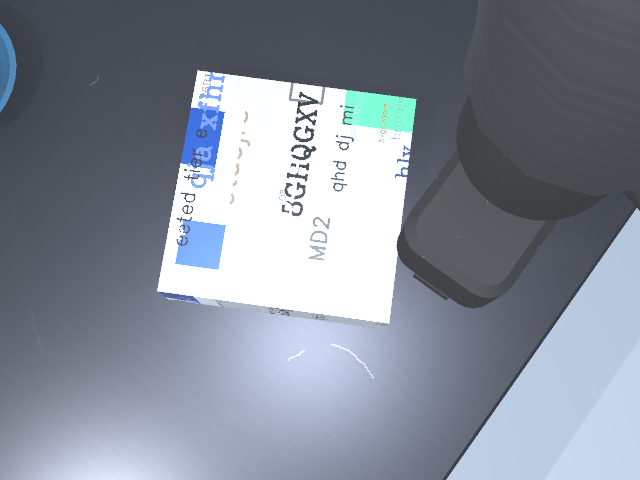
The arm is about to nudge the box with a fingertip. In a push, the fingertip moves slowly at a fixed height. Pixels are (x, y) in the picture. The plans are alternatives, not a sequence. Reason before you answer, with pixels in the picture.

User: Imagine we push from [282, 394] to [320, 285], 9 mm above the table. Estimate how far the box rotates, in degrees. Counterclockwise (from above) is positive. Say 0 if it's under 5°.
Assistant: Center of mass: [291, 200]
Looking along the push, its line passes 30 mm right of the center of mass.
Pushing on the right turns it counterclockwise.
Answer: 9

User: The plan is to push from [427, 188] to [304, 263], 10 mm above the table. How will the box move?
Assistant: Center of mass: [291, 200]
Looking along the push, its line passes 33 mm left of the center of mass.
Pushing on the left turns it clockwise.
Answer: It slides, and turns clockwise by about 30° (seen from above).

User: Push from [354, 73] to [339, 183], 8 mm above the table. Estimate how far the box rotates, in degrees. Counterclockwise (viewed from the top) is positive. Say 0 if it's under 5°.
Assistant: Center of mass: [291, 200]
Looking along the push, its line passes 24 mm left of the center of mass.
Pushing on the left turns it clockwise.
Answer: -19

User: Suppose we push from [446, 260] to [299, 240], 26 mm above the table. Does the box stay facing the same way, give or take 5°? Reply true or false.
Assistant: Center of mass: [291, 200]
Looking along the push, its line passes 24 mm left of the center of mass.
Pushing on the left turns it clockwise.
Answer: false

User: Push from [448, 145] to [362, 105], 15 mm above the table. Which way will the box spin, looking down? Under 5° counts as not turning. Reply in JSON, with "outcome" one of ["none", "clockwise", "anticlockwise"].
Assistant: Center of mass: [291, 200]
Looking along the push, its line passes 66 mm right of the center of mass.
Pushing on the right turns it counterclockwise.
Answer: {"outcome": "anticlockwise"}

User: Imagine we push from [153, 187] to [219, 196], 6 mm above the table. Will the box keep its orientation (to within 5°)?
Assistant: Center of mass: [291, 200]
Looking along the push, its line passes 1 mm right of the center of mass.
That leaves almost no lever to turn it.
Answer: Yes.

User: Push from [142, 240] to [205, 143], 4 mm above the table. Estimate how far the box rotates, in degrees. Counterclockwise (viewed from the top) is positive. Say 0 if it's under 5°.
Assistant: Center of mass: [291, 200]
Looking along the push, its line passes 60 mm left of the center of mass.
Pushing on the left turns it clockwise.
Answer: -11

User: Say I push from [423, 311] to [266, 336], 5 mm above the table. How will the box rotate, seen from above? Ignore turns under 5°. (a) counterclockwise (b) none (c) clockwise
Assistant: Center of mass: [291, 200]
Looking along the push, its line passes 69 mm left of the center of mass.
Pushing on the left turns it clockwise.
Answer: c
